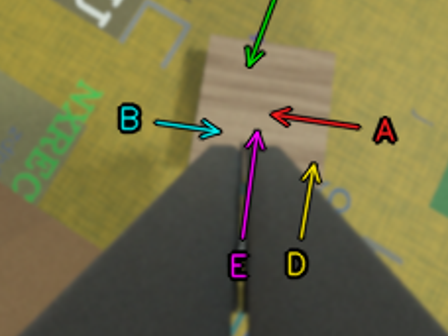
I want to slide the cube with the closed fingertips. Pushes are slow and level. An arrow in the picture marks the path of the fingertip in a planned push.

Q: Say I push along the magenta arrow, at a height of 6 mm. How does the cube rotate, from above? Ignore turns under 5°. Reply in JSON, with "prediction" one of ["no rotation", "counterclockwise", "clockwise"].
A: {"prediction": "no rotation"}

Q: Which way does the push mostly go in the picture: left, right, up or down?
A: up
